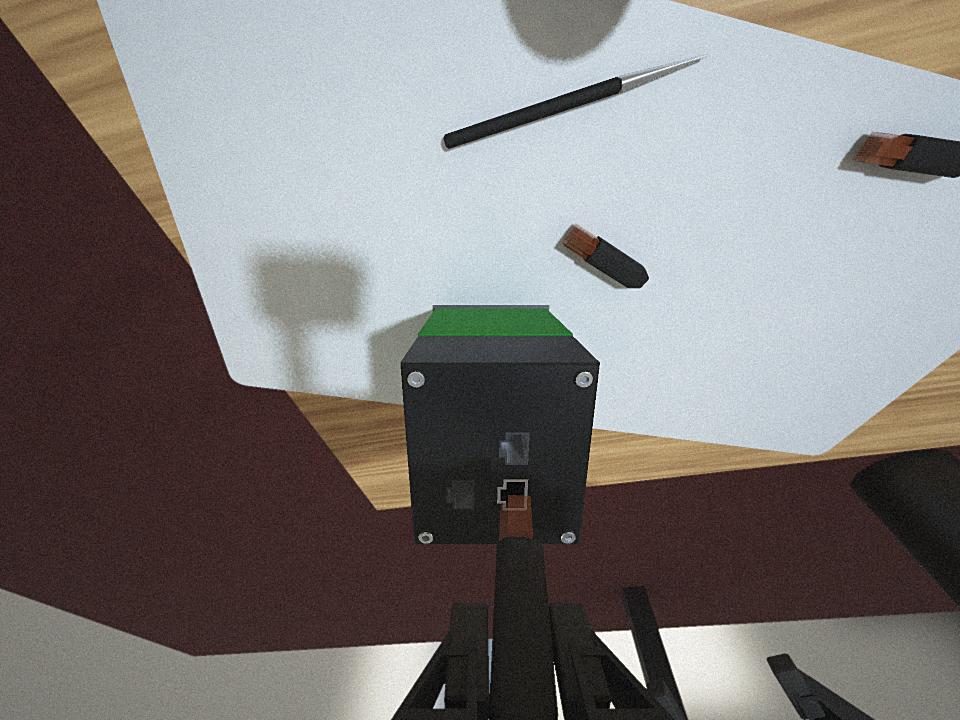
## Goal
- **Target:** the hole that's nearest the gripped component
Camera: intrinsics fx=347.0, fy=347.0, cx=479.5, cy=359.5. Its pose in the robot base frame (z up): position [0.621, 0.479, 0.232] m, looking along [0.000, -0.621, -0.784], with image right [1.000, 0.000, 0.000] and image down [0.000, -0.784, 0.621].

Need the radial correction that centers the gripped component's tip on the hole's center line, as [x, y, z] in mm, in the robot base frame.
[2.0, 4.3, -1.6]
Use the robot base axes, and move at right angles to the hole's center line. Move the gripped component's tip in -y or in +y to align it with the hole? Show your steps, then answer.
Move right ≈ 2.7 mm, along [0.99, 0.16, -0.06]
Move away from the camera ≈ -4.2 mm, along [0.17, -0.93, 0.34]
y: 2.7 × 0.16 + -4.2 × -0.93 = 4.3 mm
So: +y
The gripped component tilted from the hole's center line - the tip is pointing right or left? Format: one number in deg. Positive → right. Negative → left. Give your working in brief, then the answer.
Tip at (518,509)
30 mm back along its center line: (520,614)
If it were straight, that would be at (532,606)
The difference has a component of 13.4 px left
At about 4.47 px/mm, that's 13.4 / 4.47 = 3.0 mm
Its rear end leans asin(3.0 / 30) = 6° that way, so its tip points right
So: 6
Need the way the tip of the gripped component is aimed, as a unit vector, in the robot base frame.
[0.09, -0.25, -0.96]
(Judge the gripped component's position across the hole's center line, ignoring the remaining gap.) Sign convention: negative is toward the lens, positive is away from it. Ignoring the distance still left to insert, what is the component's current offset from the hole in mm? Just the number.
4.2
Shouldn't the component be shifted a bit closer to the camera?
Yes
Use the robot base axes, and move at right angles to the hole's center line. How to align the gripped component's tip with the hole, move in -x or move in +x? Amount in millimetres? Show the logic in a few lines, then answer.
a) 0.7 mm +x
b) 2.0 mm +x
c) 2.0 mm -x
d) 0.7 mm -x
Move right ≈ 2.7 mm, along [0.99, 0.16, -0.06]
Move away from the camera ≈ -4.2 mm, along [0.17, -0.93, 0.34]
x: 2.7 × 0.99 + -4.2 × 0.17 = 2.0 mm
So: b
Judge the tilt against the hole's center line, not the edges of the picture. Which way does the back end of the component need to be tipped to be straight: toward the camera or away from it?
The back end needs to be tipped toward the camera.
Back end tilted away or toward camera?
away
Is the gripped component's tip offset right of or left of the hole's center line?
left
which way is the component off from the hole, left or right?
left
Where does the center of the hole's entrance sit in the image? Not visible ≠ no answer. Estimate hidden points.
(516,448)
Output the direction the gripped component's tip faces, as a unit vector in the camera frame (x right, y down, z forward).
[0.09, -0.40, 0.91]
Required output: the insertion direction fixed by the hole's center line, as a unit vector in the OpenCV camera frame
[0.00, -0.31, 0.95]
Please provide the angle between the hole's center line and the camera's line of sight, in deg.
33°
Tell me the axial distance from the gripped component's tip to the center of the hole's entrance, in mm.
25.9 mm
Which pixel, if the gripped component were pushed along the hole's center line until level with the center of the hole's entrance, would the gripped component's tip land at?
(511,459)
